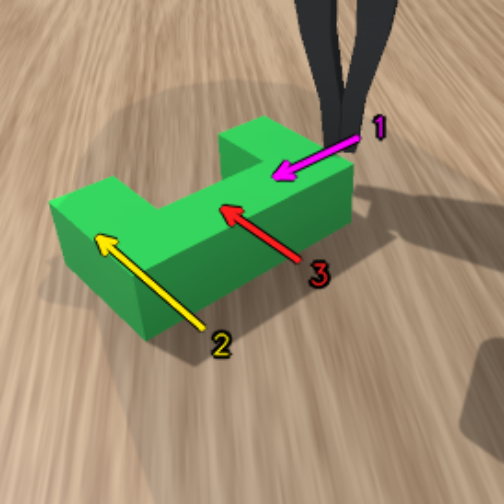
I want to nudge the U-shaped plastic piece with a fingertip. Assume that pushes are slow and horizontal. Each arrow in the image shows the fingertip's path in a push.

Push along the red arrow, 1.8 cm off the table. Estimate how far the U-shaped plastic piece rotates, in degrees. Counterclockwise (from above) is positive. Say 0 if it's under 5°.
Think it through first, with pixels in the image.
The push goes from [297, 259] to [224, 208].
In the image, it goes mostly left.
The center of mass is at [220, 217]. Projected to the push's height, it's at [219, 205].
The push's line passes through the center of mass.
Pushing left, through the center of mass, slides it with almost no turn.
Answer: 0
